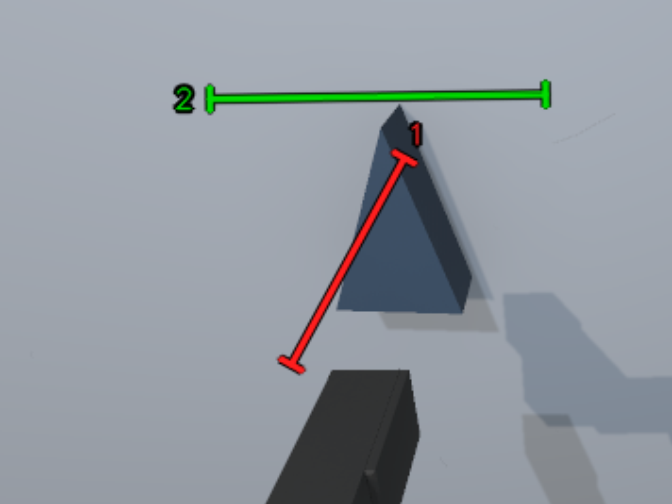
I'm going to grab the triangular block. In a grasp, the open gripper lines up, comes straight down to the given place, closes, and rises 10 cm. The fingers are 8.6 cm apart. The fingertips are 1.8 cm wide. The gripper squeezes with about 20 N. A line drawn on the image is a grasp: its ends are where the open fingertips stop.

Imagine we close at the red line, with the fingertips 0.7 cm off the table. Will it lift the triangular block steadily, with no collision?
No
